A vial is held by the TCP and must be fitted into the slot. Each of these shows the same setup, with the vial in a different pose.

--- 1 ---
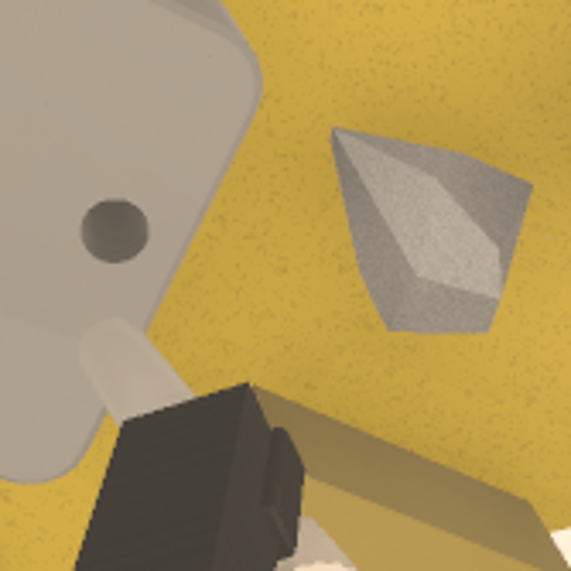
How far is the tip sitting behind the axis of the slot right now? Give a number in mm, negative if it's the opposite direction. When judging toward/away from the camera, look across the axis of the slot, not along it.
9

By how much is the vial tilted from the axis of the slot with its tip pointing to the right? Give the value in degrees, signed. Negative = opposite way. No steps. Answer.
-11

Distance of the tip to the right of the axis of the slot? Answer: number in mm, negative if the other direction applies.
-3
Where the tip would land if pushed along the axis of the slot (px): [103, 280]

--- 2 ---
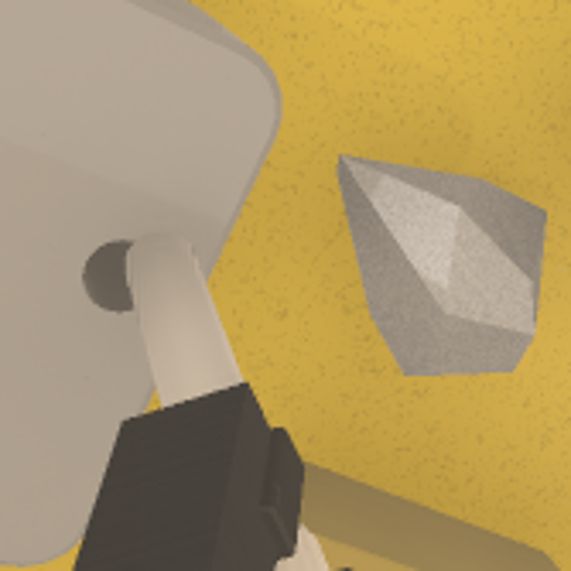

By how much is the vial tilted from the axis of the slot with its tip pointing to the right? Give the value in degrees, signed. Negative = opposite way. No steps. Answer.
4

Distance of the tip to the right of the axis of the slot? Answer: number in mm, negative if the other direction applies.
6
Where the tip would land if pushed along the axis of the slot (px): [158, 259]

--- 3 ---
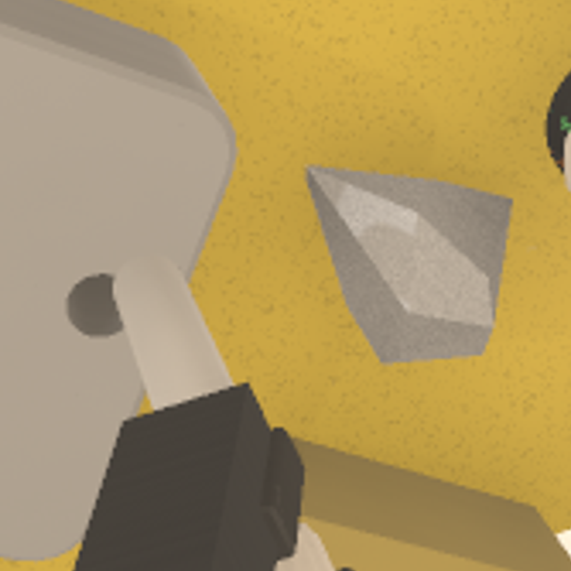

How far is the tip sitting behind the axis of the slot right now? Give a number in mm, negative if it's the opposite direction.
-11

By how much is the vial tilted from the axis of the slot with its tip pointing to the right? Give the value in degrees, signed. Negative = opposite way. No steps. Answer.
-1

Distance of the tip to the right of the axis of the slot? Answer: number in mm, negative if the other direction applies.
8
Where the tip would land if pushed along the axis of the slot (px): [131, 237]

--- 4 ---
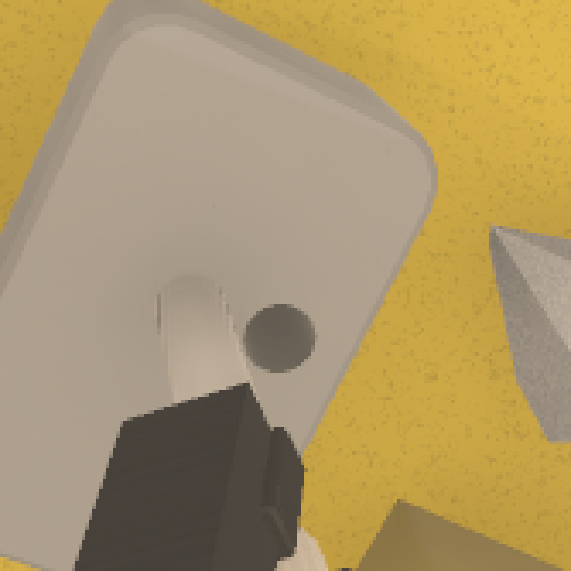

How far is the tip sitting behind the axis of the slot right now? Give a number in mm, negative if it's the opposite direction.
-10

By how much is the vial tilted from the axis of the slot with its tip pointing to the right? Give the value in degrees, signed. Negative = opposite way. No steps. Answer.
-1

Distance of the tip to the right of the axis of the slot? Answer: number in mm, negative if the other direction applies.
-13
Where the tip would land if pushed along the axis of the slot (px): [189, 304]

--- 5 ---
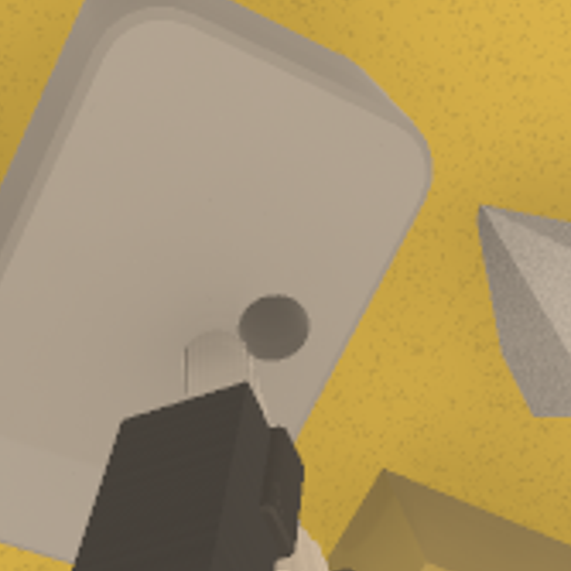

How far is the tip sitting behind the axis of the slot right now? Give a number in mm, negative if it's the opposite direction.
1

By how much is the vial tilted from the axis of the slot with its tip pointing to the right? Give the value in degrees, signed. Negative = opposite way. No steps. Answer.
1

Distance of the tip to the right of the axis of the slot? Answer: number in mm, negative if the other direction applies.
-11
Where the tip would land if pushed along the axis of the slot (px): [214, 355]

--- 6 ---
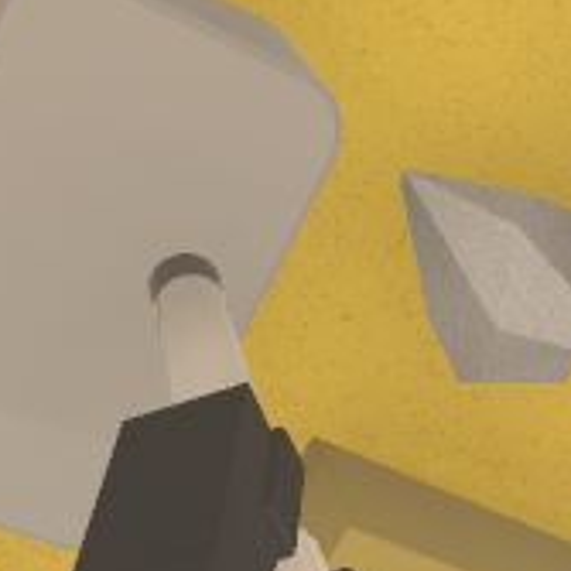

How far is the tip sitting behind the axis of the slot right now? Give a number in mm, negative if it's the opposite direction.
0

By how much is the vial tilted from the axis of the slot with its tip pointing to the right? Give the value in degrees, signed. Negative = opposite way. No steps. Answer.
0

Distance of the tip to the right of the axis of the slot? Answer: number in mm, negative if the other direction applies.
0
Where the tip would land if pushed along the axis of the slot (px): [185, 287]

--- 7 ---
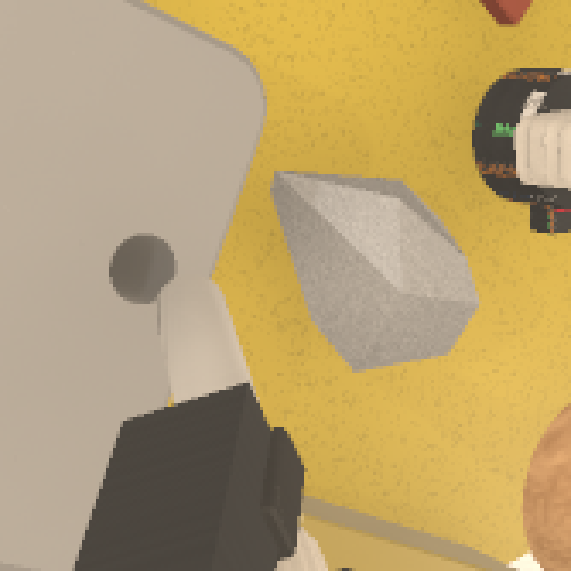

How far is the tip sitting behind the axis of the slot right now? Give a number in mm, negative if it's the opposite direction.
4

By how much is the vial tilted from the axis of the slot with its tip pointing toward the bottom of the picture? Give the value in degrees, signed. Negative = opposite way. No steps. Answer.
-19

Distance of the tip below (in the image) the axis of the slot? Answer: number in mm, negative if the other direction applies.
3
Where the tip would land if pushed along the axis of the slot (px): [155, 293]
